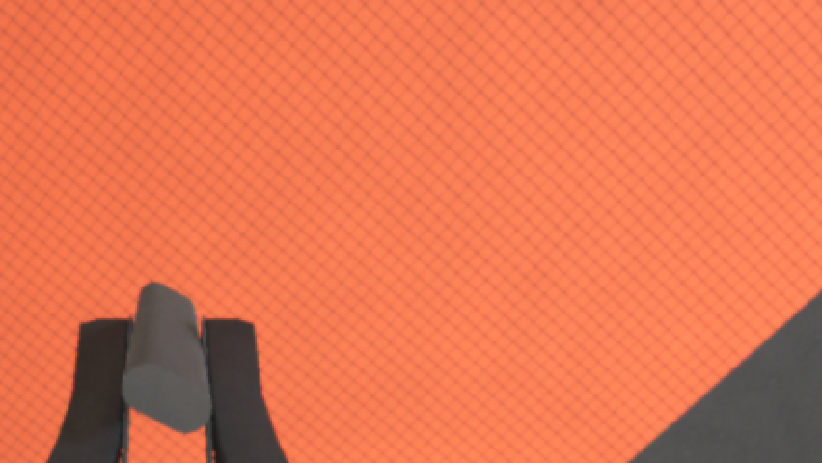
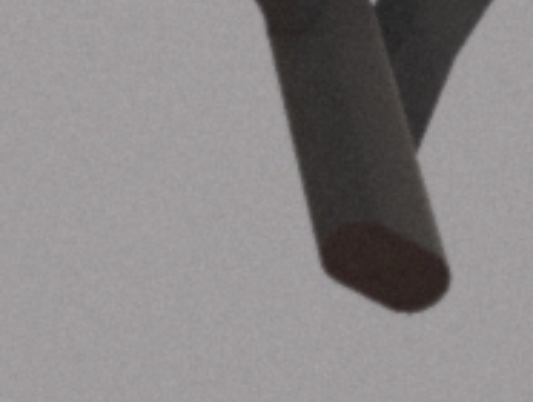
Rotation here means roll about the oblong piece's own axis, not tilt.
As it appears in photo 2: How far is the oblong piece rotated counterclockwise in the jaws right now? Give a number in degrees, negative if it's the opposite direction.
+29
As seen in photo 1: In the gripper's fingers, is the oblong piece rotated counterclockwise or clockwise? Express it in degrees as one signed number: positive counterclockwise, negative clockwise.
-29
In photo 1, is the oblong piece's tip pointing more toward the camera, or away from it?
Away
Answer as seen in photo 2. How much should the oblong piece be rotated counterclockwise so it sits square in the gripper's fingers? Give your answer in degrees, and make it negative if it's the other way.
-29
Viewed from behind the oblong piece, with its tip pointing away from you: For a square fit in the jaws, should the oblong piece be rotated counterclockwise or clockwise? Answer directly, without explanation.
Counterclockwise
